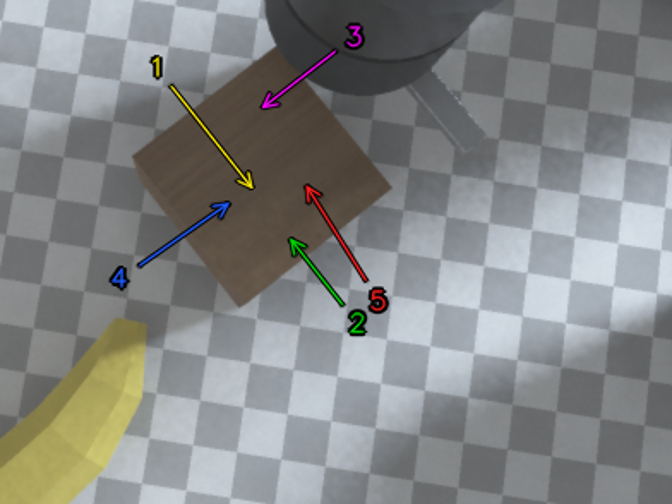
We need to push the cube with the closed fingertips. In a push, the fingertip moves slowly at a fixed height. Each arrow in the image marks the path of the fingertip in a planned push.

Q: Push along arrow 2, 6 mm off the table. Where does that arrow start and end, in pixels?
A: From (342, 304) to (291, 240)

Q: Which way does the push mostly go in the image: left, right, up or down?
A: up

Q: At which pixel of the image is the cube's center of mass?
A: (257, 183)

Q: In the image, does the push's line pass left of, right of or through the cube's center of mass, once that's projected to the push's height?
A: Through it

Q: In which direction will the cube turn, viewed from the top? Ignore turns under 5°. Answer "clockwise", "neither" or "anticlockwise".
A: neither
